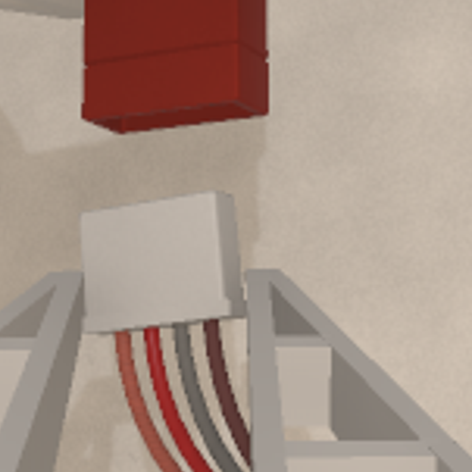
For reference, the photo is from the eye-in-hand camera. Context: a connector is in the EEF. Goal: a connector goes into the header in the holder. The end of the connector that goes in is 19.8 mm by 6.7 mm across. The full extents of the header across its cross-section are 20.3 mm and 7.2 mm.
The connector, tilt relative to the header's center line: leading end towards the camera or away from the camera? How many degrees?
1.0 degrees towards
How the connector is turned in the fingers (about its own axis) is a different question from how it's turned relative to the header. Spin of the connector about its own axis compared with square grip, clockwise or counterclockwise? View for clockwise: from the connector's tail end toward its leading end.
Counterclockwise
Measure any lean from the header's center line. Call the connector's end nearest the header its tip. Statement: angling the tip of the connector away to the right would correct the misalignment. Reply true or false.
true
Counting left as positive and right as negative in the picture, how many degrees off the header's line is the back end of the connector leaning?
-4.8°
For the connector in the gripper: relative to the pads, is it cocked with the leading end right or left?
Left
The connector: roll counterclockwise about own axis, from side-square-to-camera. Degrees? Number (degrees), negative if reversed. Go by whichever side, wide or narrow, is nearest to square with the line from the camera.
26.8
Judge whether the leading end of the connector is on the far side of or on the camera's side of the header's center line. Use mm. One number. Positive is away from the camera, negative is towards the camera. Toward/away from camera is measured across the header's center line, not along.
0.5
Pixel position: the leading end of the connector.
[155, 203]
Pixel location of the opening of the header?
[175, 118]
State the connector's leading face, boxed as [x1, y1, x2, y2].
[76, 188, 235, 217]
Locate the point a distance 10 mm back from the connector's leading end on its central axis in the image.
[161, 281]
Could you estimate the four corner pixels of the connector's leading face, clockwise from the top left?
[76, 212], [213, 188], [235, 194], [102, 217]
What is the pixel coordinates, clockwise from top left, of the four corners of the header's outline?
[94, 121], [233, 102], [256, 115], [121, 132]
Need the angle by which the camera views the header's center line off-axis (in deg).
76.1
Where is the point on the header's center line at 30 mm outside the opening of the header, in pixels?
[175, 351]
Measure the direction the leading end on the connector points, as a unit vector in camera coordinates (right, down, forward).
[-0.09, -0.96, 0.25]
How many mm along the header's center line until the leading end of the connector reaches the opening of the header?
11.2 mm
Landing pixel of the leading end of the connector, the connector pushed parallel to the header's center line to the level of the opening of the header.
[156, 119]
